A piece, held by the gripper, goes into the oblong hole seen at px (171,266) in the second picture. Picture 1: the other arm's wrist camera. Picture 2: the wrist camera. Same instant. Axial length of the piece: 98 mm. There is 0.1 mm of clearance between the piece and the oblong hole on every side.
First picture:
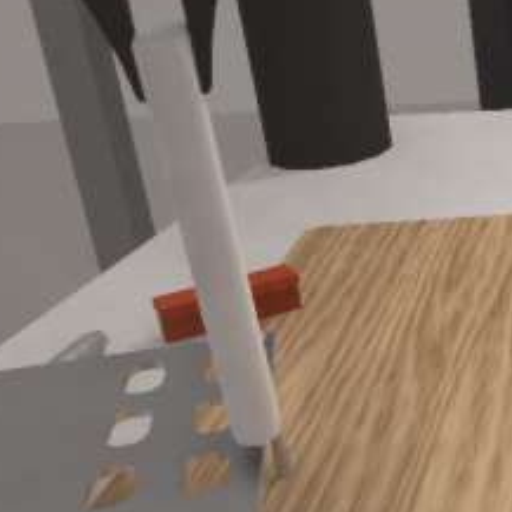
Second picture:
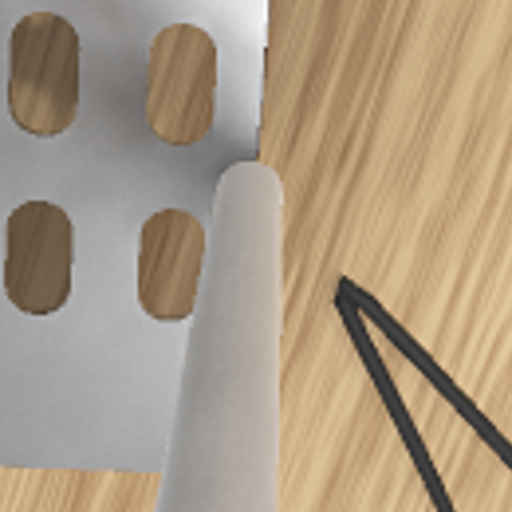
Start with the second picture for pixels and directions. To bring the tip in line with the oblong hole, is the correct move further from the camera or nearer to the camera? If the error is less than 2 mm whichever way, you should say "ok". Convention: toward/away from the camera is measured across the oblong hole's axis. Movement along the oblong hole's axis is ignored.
further

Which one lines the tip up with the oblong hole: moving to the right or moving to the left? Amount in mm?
left, 12 mm

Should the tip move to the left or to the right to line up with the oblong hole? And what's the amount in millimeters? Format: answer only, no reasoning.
left, 12 mm

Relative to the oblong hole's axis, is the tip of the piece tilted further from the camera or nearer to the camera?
nearer

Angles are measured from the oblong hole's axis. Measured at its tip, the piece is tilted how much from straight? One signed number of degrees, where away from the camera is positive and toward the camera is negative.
-4°
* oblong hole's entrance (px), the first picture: (205, 472)
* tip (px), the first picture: (257, 426)
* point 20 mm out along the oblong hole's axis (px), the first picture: (187, 398)
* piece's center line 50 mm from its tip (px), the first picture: (211, 240)
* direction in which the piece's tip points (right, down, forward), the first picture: [0.12, 0.85, 0.52]
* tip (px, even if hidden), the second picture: (248, 217)
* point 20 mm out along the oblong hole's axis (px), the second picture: (159, 311)
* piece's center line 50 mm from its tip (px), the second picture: (233, 366)
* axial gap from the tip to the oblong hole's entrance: 5 mm
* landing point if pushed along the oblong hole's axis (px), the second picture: (248, 209)
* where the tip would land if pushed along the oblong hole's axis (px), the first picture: (260, 443)
